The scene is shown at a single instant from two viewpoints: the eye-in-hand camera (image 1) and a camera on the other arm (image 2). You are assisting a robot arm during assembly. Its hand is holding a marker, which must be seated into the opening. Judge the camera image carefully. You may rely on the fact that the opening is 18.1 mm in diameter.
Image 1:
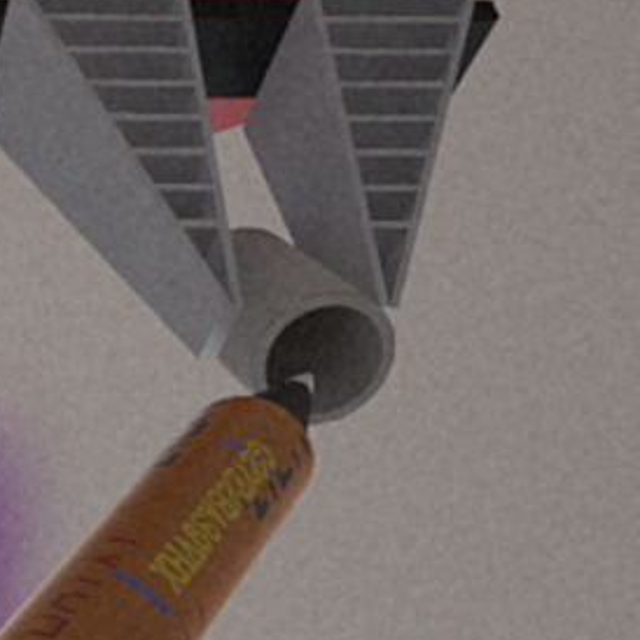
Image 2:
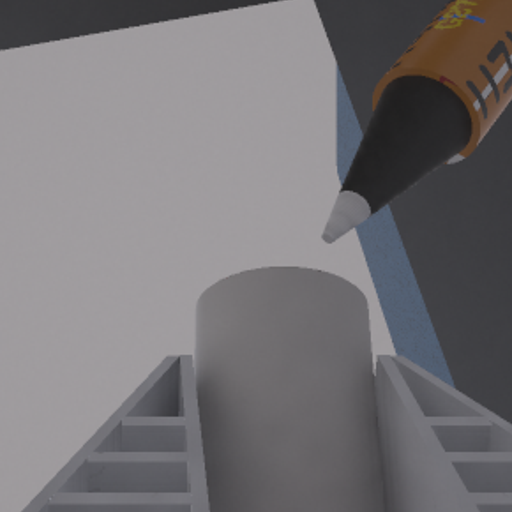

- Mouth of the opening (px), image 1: [323, 360]
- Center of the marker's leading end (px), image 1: [307, 378]
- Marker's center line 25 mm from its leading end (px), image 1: [256, 443]
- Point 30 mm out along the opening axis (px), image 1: [404, 430]
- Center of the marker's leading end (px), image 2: [327, 238]
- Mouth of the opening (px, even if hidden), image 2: [280, 308]
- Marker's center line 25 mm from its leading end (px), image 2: [411, 134]
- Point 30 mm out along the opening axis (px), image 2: [275, 128]
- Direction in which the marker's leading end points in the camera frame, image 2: [-0.59, 0.63, -0.50]
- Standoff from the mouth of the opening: 10.7 mm
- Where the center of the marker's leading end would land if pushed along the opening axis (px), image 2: [331, 307]
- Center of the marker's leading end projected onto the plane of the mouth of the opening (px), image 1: [282, 356]

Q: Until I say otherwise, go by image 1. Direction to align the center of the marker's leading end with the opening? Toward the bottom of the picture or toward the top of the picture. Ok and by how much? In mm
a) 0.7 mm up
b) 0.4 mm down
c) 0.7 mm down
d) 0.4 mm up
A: c

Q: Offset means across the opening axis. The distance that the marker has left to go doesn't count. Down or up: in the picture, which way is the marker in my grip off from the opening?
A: up

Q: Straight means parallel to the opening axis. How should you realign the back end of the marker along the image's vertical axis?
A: Tilt it up

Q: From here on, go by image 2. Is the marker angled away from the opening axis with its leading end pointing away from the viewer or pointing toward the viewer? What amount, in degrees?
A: 13 degrees toward
